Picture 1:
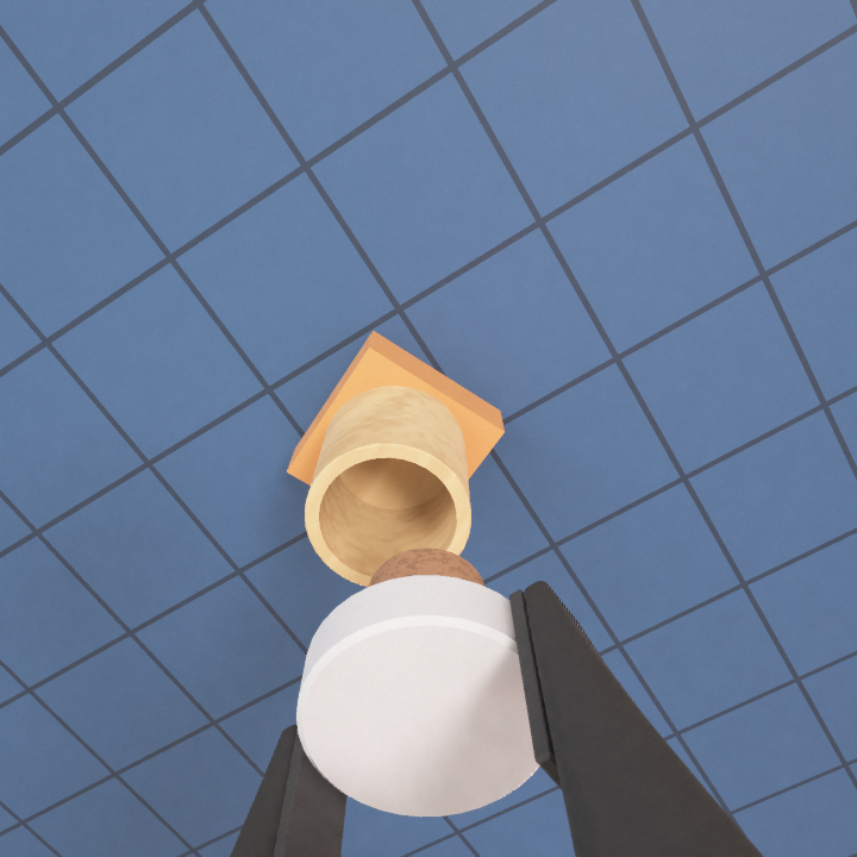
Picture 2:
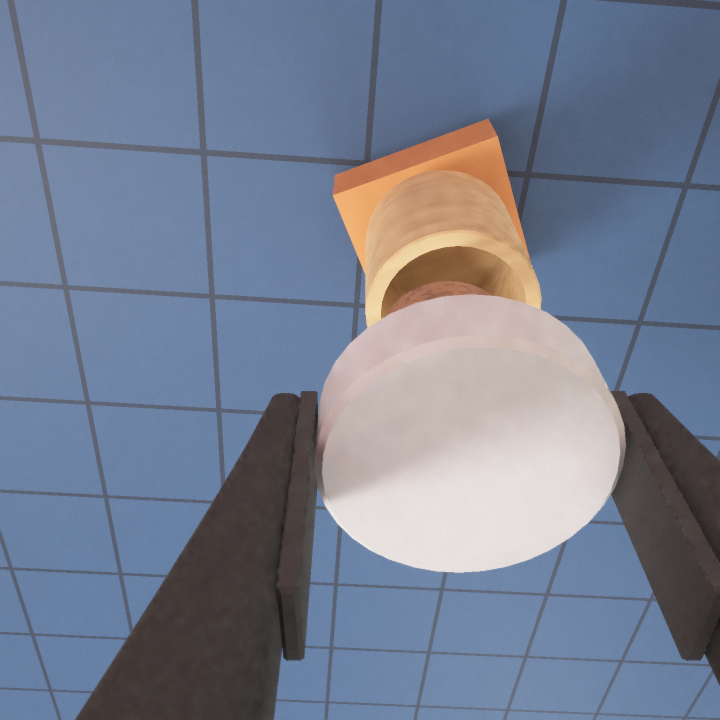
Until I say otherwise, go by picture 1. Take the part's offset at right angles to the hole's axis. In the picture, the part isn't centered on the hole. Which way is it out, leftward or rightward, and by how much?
Rightward, 8.4 mm
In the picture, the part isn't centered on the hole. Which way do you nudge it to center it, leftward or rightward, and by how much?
Leftward, 8.4 mm
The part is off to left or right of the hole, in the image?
Right
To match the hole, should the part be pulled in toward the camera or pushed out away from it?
Pulled in
